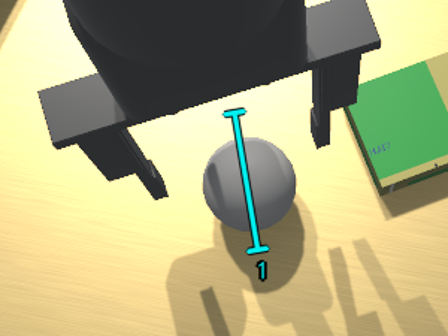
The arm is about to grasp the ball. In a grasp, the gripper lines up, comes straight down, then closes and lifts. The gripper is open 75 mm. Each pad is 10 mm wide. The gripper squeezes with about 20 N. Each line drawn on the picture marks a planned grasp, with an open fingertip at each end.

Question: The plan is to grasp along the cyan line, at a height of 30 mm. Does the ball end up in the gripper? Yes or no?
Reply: Yes
